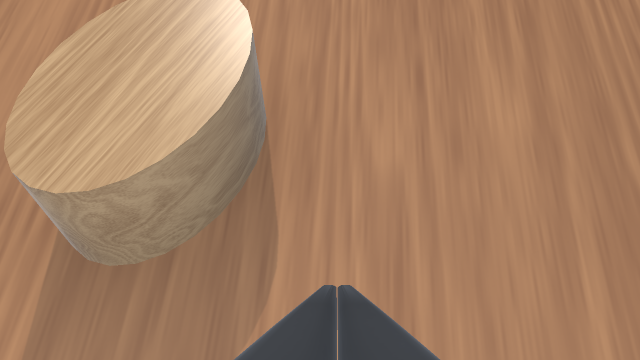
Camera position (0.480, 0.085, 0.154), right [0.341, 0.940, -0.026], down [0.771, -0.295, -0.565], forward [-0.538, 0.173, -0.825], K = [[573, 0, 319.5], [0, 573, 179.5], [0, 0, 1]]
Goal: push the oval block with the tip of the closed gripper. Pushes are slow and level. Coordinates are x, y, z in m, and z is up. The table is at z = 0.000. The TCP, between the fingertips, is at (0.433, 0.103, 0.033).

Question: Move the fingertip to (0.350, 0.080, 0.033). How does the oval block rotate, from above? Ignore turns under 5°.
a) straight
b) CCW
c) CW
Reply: b

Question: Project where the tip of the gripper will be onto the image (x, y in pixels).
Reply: (165, 76)

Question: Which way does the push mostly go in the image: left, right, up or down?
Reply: up

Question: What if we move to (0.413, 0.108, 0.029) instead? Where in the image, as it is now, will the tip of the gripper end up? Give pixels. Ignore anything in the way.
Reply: (326, 227)
